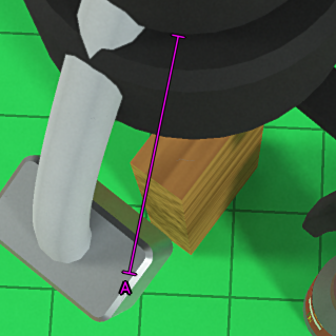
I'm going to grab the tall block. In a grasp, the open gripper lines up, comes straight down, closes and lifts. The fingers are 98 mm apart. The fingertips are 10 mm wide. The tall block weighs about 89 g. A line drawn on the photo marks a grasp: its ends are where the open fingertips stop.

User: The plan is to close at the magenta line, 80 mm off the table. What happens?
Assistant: It slips out as the fingers close.
